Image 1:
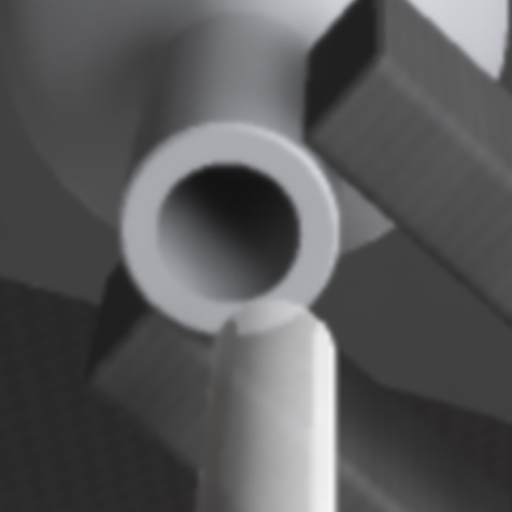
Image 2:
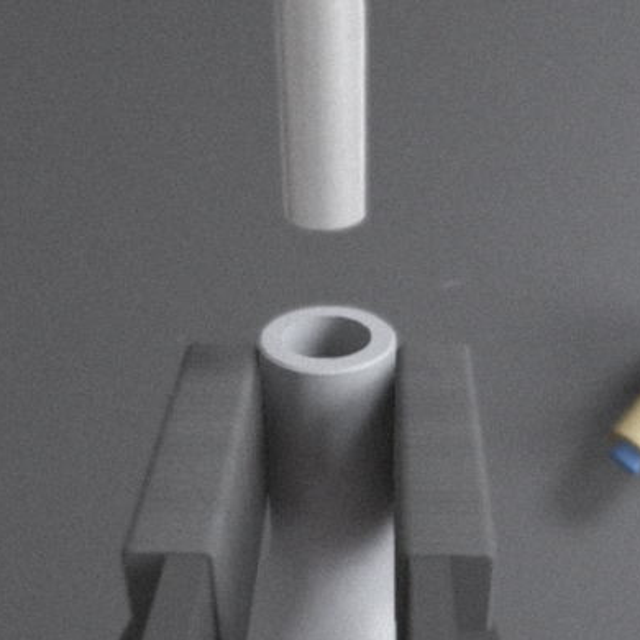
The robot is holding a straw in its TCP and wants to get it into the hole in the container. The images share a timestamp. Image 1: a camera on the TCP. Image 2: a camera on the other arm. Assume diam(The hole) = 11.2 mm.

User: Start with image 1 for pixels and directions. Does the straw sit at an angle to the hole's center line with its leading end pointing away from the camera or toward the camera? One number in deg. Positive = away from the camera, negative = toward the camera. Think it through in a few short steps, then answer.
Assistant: If it were straight, the straw would be seen about 22° from end-on
It's seen about 22° from end-on
Its rear end leans 22 - 22 = 0°
Final answer: 0
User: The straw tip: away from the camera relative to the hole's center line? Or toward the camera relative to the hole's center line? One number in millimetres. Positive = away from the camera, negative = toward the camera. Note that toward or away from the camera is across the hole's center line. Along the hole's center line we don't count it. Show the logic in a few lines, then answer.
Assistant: Image 1: leading end at (273, 358), hole at (228, 233)
Image 2: leading end at (324, 214), hole at (326, 336)
Let g be the gap along the axis, d the offset away from image 1's camera, and s the offset to the right in image 1
s ≈ 4.0 mm
In image 1 it looks 8.3 mm out along the axis: 0.33 g + 0.94 d - 0.03 s = 8.3
In image 2 it looks 13.5 mm out along the axis: 0.88 g - 0.26 d - 0.4 s = 13.5
Solving: g = 17.9 mm, d = 2.7 mm
Final answer: 2.7
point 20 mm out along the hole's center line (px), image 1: (218, 329)
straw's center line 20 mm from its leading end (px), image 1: (266, 473)
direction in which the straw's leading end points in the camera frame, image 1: [0.00, -0.54, 0.84]
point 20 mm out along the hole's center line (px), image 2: (322, 181)
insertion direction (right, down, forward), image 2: [0.01, 0.83, 0.56]
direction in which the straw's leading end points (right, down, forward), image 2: [0.01, 0.83, 0.56]
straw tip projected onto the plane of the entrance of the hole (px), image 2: (327, 355)
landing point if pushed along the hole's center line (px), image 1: (278, 270)
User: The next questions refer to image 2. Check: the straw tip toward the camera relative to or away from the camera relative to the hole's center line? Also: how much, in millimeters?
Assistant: toward, 4.8 mm
